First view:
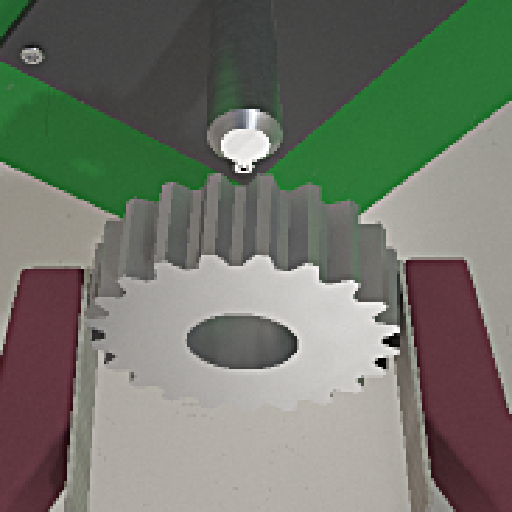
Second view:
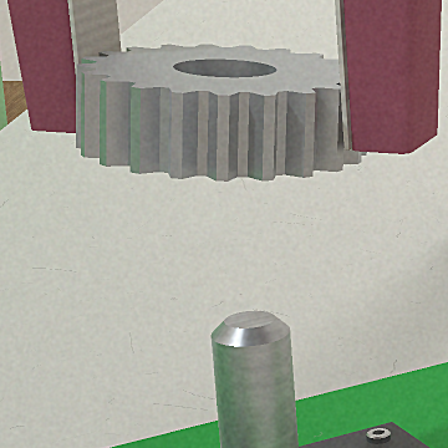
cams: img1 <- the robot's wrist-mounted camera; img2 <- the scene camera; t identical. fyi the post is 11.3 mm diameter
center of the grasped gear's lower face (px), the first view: [246, 268]
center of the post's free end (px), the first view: [245, 145]
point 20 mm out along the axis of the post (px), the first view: [247, 248]
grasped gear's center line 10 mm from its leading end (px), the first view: [242, 334]
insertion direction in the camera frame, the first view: [-0.01, -0.81, 0.58]
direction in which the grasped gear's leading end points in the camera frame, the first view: [0.05, -0.86, 0.51]
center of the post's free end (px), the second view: [249, 319]
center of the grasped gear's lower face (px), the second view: [223, 148]
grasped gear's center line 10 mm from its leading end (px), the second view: [224, 77]
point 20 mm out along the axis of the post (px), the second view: [239, 187]
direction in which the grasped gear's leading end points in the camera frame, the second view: [-0.07, 0.97, 0.23]
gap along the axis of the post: 27 mm
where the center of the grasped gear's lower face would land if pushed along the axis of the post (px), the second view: [237, 329]
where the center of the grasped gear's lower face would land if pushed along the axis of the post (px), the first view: [242, 125]
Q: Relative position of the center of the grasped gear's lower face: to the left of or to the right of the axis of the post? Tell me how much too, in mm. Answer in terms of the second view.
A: 2 mm left
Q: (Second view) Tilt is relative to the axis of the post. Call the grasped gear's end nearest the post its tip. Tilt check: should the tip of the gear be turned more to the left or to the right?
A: right
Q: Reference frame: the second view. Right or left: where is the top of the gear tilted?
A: right
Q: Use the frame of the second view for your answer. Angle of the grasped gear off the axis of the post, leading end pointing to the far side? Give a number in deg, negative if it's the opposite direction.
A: -2
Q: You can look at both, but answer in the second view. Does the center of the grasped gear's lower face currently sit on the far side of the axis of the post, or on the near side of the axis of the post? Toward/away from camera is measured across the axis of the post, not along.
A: near side
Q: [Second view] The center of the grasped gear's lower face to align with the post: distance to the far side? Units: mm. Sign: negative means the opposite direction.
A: +4
